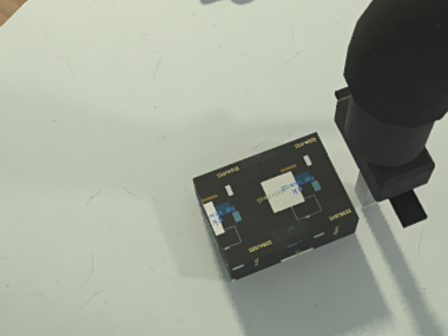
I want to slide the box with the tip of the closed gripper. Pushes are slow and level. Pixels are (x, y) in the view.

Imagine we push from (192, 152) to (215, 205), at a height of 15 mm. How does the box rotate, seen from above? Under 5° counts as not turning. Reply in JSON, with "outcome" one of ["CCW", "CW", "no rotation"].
{"outcome": "CCW"}
